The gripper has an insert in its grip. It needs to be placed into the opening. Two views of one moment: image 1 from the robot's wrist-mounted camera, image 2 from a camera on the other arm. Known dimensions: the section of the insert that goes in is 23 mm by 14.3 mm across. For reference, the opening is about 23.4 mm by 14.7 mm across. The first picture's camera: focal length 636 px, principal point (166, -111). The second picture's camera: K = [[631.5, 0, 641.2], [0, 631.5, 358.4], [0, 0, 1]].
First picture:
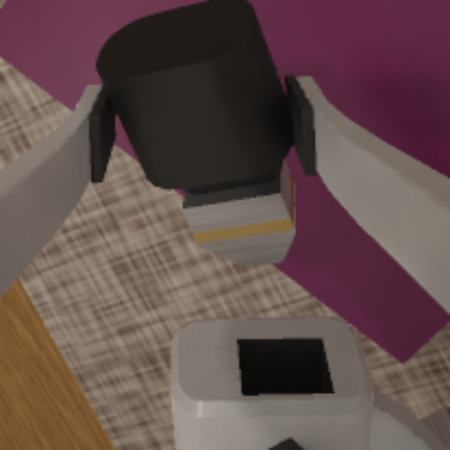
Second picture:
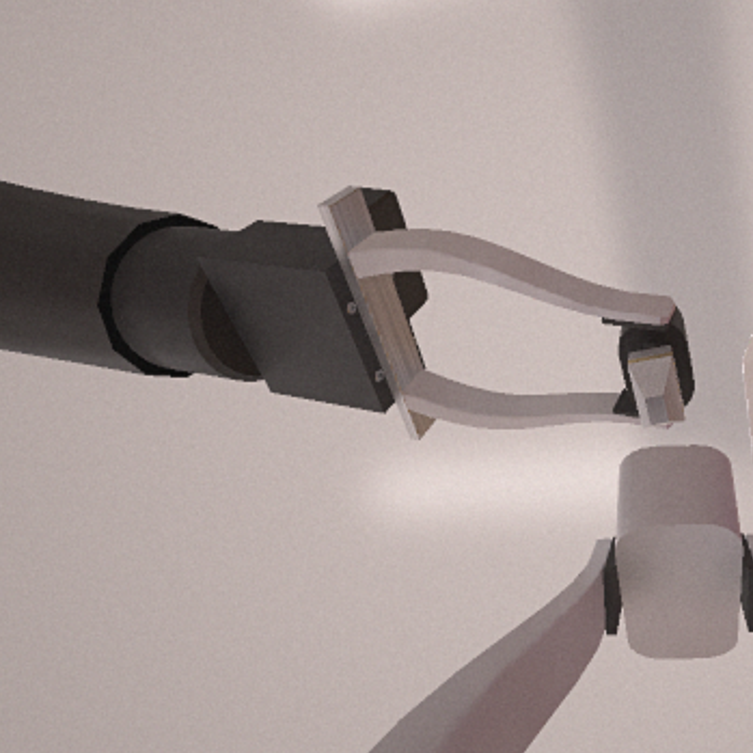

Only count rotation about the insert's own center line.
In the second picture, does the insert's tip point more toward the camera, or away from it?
toward
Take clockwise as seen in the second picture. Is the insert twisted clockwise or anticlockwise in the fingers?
anticlockwise
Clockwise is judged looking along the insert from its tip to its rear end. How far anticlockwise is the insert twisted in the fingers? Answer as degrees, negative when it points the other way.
9
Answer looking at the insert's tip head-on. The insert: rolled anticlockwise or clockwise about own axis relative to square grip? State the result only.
anticlockwise
